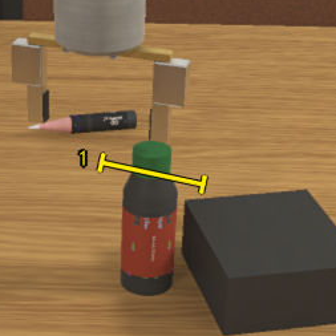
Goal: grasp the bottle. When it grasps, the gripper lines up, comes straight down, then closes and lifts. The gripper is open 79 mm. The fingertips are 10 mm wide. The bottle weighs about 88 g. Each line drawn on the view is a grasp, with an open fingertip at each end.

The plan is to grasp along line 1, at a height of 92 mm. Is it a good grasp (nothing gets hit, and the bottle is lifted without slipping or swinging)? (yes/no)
yes
